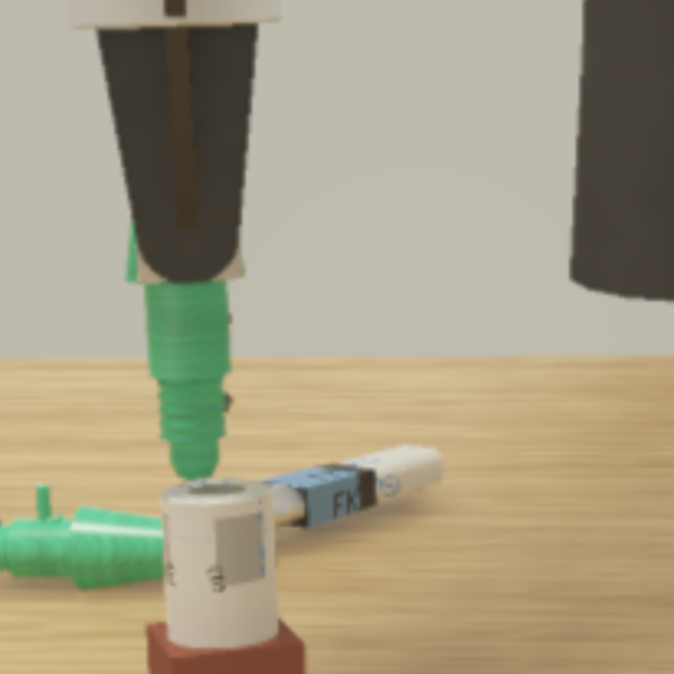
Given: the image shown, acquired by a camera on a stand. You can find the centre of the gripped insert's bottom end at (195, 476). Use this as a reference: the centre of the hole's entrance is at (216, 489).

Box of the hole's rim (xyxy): [187, 483, 245, 496]
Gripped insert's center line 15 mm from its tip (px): (190, 380)
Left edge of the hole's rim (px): (187, 491)
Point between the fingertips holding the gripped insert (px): (191, 273)
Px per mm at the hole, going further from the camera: 1.4
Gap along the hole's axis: 2 mm
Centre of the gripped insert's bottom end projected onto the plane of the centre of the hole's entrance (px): (196, 490)
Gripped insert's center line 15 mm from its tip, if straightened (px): (190, 380)
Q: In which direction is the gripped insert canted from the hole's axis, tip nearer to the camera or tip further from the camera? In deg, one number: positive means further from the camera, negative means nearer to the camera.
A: 0
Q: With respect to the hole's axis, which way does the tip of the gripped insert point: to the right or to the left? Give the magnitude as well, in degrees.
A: 0°
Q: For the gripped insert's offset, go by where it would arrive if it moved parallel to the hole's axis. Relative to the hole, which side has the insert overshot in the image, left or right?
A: Left
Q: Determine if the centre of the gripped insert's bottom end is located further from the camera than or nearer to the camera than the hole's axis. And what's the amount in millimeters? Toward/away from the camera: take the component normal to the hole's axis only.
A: Hard to tell from this view: probably between 8 mm nearer and 3 mm further. A closer look or another angle would help.
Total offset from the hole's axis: 3 mm
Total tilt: 0°
